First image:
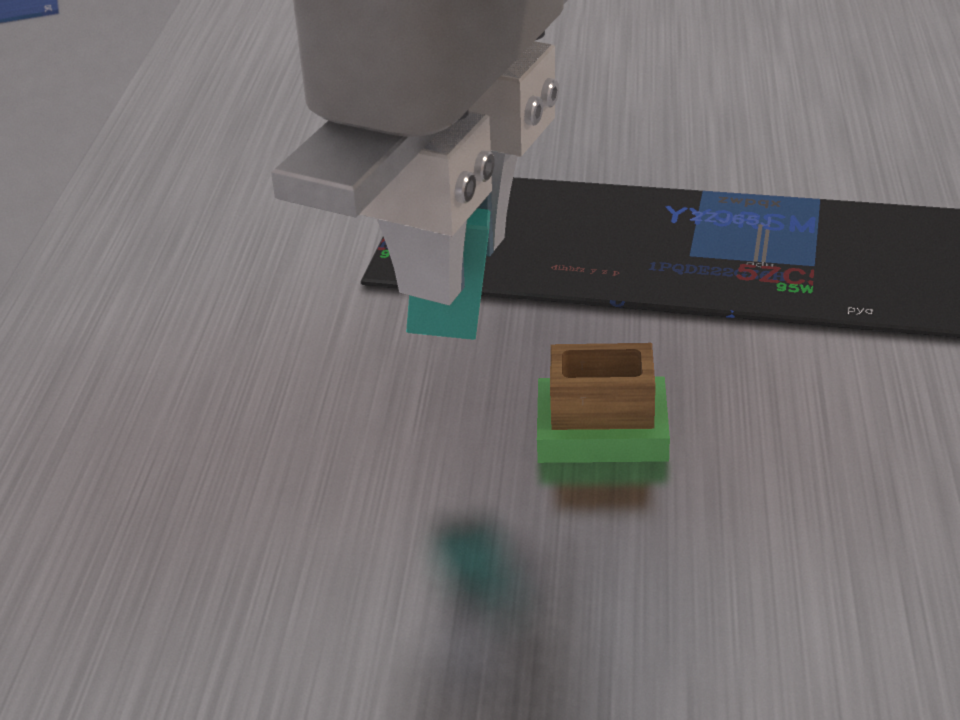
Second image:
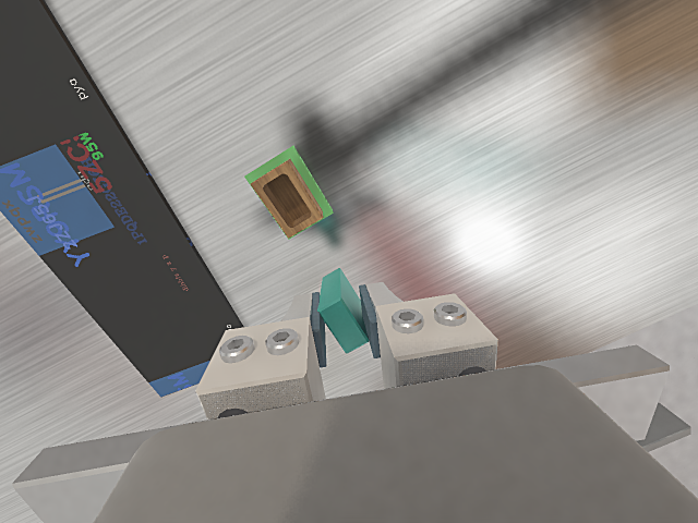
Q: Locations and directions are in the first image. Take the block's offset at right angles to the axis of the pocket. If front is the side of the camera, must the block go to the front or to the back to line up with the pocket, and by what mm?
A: To the front, 1.2 mm.
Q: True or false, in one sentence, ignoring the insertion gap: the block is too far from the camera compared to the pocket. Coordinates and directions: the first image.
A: True, it is too far from the camera.
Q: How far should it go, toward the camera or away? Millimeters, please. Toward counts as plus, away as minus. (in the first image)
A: +1.2 mm
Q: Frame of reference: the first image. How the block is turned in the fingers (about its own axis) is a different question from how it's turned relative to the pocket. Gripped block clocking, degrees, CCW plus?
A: +22.9°
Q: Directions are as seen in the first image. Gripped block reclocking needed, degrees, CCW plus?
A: -22.9°
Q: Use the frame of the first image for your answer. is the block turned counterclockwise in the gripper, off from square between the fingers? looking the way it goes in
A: yes
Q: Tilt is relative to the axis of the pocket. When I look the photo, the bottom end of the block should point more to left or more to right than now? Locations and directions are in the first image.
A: right
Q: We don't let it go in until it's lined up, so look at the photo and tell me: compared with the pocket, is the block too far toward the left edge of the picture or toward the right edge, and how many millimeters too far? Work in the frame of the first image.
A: Toward the left edge, 34.4 mm
